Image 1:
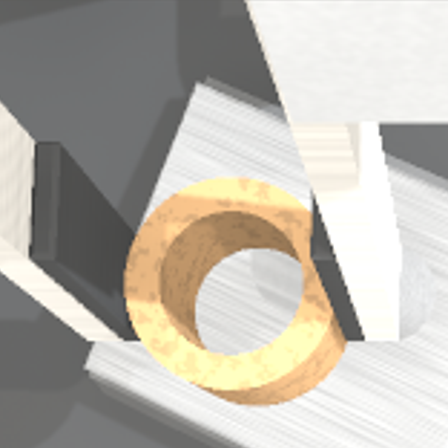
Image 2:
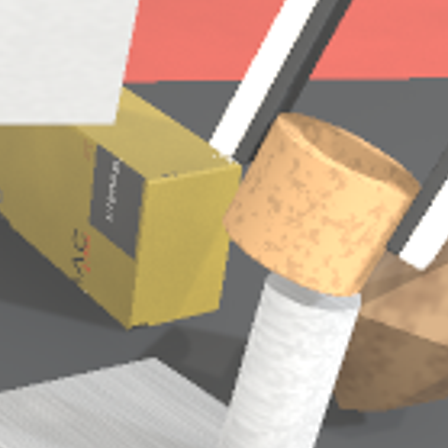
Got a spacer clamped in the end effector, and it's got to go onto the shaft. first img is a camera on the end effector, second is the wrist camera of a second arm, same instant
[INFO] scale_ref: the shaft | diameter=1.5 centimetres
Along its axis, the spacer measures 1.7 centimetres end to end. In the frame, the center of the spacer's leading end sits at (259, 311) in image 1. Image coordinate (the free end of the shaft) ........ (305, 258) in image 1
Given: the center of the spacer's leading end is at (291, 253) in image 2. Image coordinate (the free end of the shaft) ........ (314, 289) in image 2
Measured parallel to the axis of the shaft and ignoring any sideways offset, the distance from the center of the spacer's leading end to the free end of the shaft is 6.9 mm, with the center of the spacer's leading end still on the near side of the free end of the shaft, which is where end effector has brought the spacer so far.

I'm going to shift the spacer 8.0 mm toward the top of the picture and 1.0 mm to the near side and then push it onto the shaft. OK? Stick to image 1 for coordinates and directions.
No. Tilt the spacer's back end 9 deg toward the bottom of the picture and 11 deg to the far side, pivoting on its leading end. Then make that move, and guide it straight on.
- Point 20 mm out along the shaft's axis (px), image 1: (241, 232)
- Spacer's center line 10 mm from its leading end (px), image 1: (243, 295)
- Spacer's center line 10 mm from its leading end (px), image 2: (325, 194)
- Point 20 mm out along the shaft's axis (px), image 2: (352, 164)
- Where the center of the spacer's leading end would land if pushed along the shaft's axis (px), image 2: (278, 296)
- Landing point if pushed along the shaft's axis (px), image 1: (280, 317)

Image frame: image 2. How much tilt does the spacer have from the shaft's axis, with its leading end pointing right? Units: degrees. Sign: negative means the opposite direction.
-13
